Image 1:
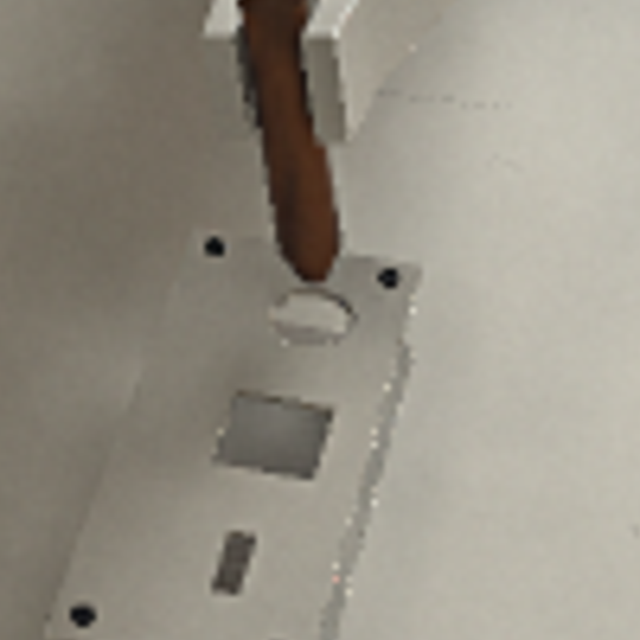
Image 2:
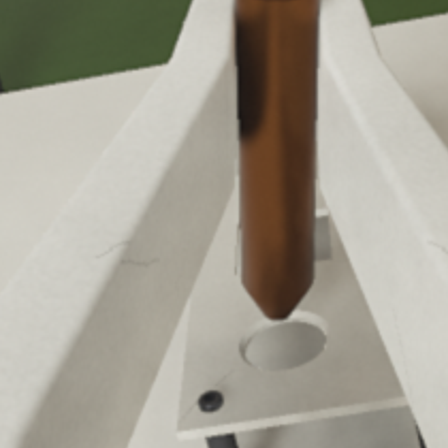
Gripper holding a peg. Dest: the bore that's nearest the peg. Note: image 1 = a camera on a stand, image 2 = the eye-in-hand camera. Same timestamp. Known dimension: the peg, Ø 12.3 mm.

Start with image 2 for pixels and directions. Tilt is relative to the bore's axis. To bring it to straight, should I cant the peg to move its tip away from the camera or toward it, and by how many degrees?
Tip toward the camera, 7°

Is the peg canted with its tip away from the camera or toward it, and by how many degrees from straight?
Tip away from the camera, 7°

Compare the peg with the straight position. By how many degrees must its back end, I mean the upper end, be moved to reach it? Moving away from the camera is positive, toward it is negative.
+7°

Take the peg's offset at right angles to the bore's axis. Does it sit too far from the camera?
No.

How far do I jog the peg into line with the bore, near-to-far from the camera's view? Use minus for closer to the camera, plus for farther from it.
+2.6 mm

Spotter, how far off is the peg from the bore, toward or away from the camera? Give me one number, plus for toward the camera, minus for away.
+2.6 mm

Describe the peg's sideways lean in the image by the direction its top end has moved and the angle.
Right, 10°

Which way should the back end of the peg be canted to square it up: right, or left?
It should be canted left.
